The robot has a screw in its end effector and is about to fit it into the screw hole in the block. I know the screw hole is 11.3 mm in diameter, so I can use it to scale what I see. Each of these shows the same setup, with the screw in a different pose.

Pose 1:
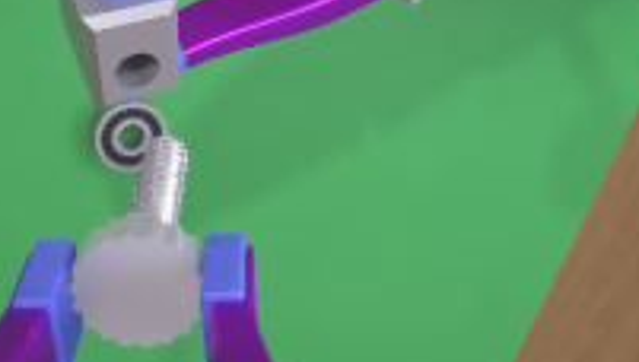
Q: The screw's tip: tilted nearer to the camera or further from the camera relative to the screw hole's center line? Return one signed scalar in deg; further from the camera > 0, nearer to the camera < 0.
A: 29
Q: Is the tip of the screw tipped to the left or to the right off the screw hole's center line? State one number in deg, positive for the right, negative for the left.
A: 14
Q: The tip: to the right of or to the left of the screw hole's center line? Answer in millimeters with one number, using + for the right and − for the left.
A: -1.4
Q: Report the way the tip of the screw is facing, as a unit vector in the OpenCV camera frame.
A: [0.01, -0.52, 0.86]

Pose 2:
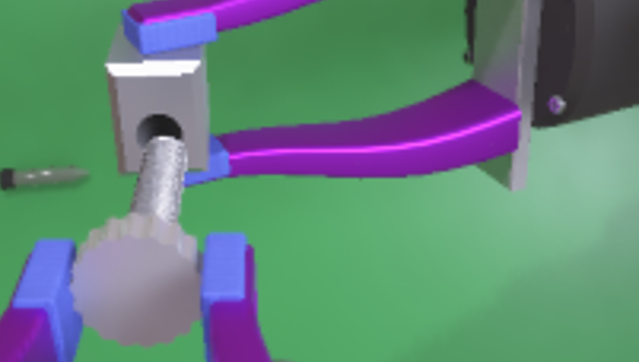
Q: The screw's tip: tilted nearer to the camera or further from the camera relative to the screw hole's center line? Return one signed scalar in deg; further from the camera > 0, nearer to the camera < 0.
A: -2
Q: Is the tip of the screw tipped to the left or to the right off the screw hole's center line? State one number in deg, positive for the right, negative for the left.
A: 2
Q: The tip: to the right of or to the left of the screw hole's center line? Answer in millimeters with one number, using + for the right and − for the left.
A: 2.0
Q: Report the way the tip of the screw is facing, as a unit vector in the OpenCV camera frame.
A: [0.01, -0.52, 0.86]

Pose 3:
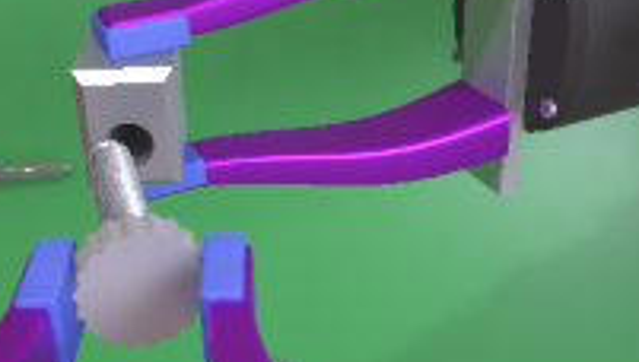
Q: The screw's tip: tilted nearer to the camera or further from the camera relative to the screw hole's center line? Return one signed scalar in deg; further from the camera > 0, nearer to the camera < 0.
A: 4
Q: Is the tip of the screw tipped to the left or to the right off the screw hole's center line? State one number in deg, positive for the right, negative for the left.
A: -11
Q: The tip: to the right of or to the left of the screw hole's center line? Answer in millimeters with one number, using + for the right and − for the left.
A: -3.7
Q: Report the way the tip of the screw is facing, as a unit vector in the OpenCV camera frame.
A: [-0.24, -0.49, 0.84]

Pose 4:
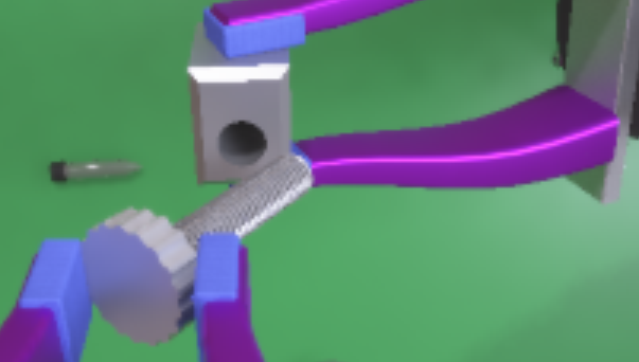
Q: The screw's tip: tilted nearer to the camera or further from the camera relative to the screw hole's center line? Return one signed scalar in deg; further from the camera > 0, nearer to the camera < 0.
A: 1
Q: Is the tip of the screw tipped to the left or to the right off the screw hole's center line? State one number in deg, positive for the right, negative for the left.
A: 34
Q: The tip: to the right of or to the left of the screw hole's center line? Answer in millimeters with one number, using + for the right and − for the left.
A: 11.5
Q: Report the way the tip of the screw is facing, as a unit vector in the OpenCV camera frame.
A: [0.57, -0.41, 0.71]

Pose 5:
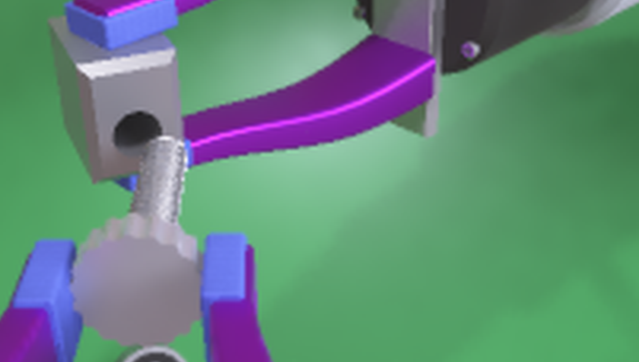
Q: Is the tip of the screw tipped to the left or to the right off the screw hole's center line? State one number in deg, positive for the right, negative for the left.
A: 22
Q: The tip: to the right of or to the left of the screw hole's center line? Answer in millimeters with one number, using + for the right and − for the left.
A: 4.7
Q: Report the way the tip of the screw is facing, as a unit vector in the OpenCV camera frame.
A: [0.01, -0.52, 0.86]
